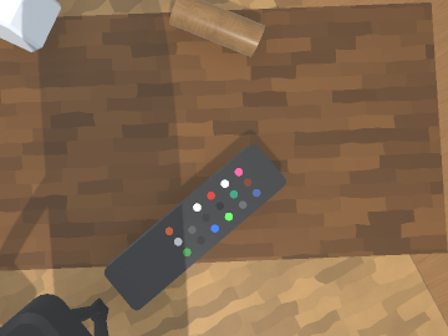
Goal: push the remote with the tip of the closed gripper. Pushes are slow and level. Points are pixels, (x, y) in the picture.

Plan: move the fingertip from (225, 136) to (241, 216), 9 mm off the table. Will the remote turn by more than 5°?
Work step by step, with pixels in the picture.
In the picture, it goes mostly down.
The center of mass is at (194, 225).
The push's line passes right of the center of mass.
Pushing down, right of the center of mass, turns it clockwise.
Answer: Yes.
